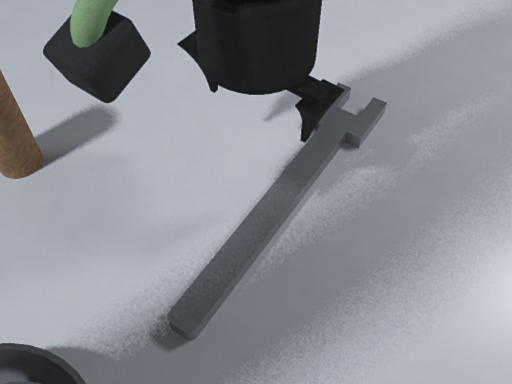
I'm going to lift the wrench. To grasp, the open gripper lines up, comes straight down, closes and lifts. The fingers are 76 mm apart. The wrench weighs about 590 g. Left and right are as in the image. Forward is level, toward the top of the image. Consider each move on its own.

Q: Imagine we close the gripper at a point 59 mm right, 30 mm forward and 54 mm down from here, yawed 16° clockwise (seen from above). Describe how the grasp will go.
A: It swings in the fingers, since they grip too far from its center of mass.

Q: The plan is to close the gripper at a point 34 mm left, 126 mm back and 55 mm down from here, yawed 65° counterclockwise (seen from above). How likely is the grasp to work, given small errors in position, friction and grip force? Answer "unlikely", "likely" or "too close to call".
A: unlikely

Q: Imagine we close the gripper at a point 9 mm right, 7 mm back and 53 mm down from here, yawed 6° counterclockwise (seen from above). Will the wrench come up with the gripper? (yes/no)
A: yes

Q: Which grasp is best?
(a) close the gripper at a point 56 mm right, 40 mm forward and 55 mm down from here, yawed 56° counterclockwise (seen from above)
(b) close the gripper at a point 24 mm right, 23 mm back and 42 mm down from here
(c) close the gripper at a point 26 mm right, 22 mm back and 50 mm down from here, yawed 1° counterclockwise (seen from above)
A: (c)

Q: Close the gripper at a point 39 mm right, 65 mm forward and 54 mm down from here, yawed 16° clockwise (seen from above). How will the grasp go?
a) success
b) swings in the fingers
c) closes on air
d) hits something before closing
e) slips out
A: d

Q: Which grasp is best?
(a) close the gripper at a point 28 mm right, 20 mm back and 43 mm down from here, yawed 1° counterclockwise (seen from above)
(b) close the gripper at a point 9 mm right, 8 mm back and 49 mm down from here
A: (b)

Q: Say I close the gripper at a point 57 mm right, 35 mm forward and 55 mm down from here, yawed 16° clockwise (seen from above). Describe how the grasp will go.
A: It swings in the fingers, since they grip too far from its center of mass.
